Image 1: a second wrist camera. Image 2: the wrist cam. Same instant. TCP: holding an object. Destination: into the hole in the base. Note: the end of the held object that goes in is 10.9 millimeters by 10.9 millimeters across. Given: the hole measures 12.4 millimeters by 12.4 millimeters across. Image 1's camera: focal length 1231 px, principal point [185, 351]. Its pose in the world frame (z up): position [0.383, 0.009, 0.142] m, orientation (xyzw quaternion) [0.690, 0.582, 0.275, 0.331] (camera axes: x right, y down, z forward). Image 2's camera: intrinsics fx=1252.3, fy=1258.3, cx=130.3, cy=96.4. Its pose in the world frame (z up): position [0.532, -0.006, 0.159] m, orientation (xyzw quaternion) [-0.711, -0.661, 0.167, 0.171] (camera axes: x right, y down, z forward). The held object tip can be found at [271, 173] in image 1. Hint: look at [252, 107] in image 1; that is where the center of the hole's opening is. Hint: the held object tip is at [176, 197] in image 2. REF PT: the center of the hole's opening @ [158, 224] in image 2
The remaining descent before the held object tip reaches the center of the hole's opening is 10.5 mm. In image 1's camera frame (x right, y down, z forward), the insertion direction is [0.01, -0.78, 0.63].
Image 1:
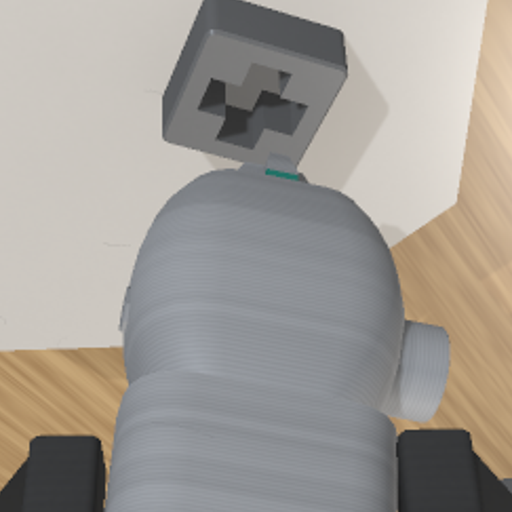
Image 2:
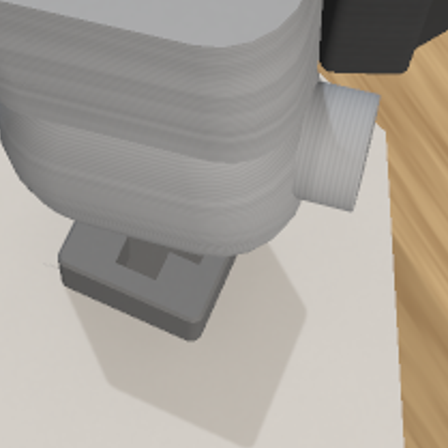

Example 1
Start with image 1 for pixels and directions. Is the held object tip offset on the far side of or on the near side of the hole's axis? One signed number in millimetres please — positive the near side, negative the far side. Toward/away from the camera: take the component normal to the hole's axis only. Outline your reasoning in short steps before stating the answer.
Image 1: tip at [271, 173], hole at [252, 107]
Image 2: tip at [176, 197], hole at [158, 224]
Let g be the gap along the axis, d the offset away from image 1's camera, and s the offset to the right in image 1
s ≈ 1.8 mm
In image 1 it looks 7.6 mm out along the axis: 0.64 g + 0.77 d - 0.01 s = 7.6
In image 2 it looks 2.9 mm out along the axis: 0.37 g - 0.93 d + 0.02 s = 2.9
Solving: g = 10.6 mm, d = 1.1 mm
Final answer: -1.1

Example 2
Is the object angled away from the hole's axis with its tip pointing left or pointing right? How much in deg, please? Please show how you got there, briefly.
Tip at [271, 173]
30 mm back along its center line: [257, 389]
If it were straight, that would be at [283, 380]
The difference has a component of 26.6 px left
At about 9.99 px/mm, that's 26.6 / 9.99 = 2.7 mm
Its tail end leans asin(2.7 / 30) = 5° that way, so its tip points right
Final answer: Right, 5°

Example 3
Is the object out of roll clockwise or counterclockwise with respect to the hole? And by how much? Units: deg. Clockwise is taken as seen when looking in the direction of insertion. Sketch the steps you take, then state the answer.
Across its tip, its midline runs from [243, 167] to [300, 179]
Matched to the hole, that would run from [244, 165] to [298, 182]
So it's rolled about 8° counterclockwise
Final answer: Counterclockwise, 8°

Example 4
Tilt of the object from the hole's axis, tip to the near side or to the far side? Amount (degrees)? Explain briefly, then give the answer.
Tip at [271, 173]
30 mm back along its center line: [257, 389]
If it were straight, that would be at [283, 380]
The difference has a component of 9.4 px to the far side
At about 6.06 px/mm, that's 9.4 / 6.06 = 1.6 mm
Its tail end leans asin(1.6 / 30) = 3° that way, so its tip points to the near side
Final answer: Near side, 3°

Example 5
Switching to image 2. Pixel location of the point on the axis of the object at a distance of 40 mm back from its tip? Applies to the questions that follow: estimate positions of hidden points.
[141, 17]

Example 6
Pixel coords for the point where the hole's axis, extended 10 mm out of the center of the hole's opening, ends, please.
[159, 188]

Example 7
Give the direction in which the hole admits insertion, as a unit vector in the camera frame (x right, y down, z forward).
[0.01, 0.46, 0.89]

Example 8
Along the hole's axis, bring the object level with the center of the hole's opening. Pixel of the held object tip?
[174, 233]

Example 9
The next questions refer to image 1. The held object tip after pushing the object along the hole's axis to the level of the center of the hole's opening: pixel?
[268, 114]

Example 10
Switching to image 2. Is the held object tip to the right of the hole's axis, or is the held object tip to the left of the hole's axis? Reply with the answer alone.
Right

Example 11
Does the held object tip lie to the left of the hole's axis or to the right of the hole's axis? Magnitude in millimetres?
Right, 1.9 mm
